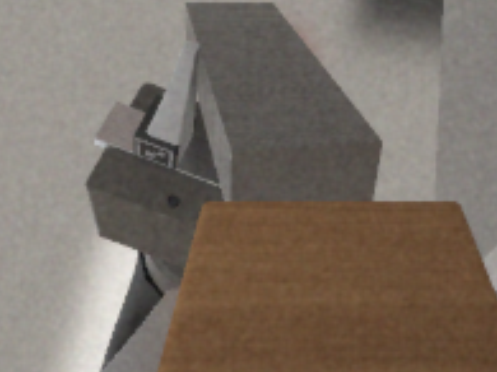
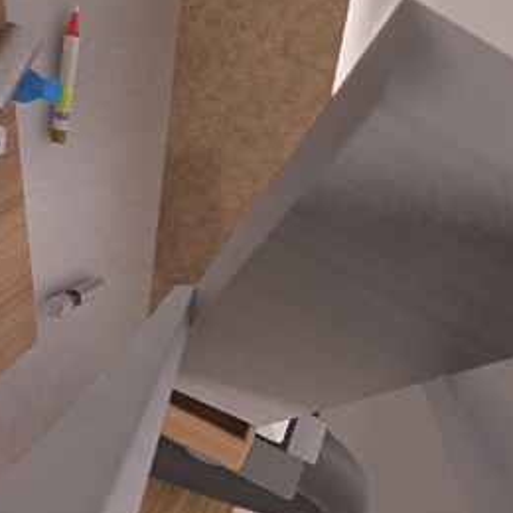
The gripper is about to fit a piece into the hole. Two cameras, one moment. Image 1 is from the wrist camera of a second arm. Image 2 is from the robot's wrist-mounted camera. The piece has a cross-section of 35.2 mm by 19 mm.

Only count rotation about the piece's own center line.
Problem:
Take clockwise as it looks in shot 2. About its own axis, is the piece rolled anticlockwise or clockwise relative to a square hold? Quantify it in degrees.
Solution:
clockwise, 17°
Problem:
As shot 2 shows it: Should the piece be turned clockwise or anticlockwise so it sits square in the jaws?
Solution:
anticlockwise
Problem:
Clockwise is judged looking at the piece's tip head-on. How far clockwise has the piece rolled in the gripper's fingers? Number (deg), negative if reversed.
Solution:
-17
